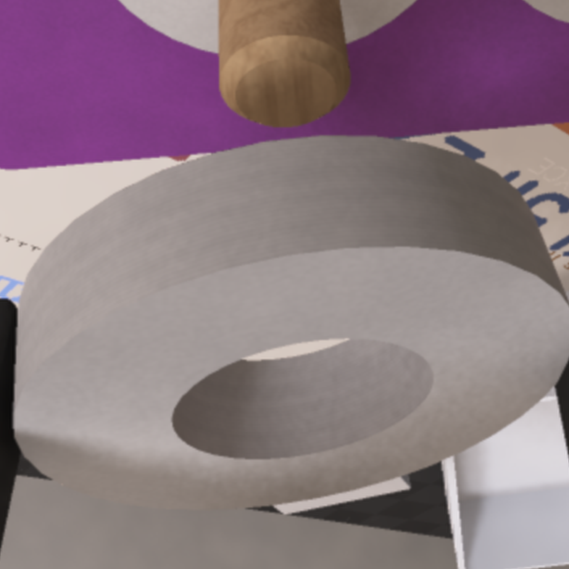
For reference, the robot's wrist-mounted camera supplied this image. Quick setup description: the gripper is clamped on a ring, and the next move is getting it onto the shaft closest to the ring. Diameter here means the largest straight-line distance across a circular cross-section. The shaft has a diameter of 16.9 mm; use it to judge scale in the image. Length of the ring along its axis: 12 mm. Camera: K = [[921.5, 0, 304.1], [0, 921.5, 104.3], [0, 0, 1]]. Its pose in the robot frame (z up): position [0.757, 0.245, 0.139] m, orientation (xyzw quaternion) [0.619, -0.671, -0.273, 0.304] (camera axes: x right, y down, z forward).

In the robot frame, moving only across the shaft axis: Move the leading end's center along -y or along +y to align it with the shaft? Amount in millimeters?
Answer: -y, 2 mm

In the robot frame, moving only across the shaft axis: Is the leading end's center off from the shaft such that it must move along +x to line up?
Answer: Yes

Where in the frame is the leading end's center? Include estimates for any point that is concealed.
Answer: [286, 301]

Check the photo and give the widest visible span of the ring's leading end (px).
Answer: 523 px

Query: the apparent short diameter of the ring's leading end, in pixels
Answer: 267 px

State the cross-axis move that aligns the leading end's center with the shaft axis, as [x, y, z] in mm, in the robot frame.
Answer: [5.6, -1.8, 0.0]

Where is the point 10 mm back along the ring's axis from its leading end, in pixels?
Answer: [301, 384]

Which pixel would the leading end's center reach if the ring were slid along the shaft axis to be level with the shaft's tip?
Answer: [275, 124]

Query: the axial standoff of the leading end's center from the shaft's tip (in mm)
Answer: 26 mm

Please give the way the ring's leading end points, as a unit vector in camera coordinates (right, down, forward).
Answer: [-0.17, -0.74, 0.66]

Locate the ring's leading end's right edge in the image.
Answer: [533, 260]

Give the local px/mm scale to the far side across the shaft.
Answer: 5.3

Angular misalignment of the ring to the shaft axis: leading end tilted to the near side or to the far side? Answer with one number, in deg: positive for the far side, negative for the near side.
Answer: -0.4

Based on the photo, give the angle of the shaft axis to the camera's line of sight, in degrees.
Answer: 47.4°

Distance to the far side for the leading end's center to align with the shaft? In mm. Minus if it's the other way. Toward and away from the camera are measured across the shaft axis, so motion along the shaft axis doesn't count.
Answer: -6

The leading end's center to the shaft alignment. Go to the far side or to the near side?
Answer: Near side

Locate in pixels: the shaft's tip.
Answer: [286, 94]

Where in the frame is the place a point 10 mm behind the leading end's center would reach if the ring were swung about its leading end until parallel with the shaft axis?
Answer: [292, 385]

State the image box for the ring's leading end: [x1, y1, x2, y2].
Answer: [20, 134, 537, 414]

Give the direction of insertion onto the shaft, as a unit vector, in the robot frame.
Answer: [0.00, 0.00, -1.00]

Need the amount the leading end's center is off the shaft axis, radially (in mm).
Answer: 6 mm
